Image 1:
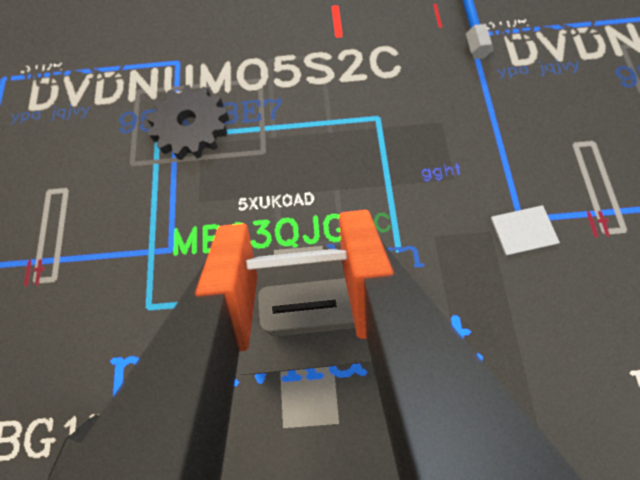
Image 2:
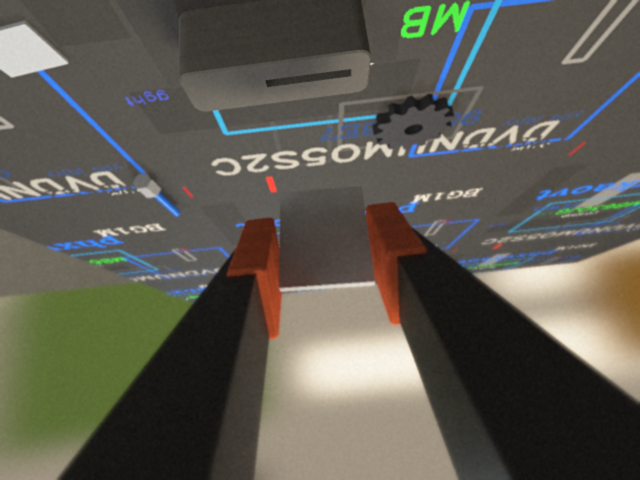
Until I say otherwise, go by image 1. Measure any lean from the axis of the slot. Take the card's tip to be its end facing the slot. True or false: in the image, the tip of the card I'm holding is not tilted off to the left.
False
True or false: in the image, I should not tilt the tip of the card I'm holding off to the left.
True
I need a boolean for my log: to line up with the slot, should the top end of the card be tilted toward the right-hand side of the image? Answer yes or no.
no
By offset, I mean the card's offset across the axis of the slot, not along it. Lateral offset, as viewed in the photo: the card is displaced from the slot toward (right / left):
Left
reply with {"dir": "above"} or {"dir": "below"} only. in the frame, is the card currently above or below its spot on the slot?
{"dir": "above"}
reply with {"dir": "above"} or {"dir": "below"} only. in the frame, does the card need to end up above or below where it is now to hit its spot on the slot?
{"dir": "below"}
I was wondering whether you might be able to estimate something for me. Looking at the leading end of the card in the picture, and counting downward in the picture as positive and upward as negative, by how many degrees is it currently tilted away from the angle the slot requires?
-18°
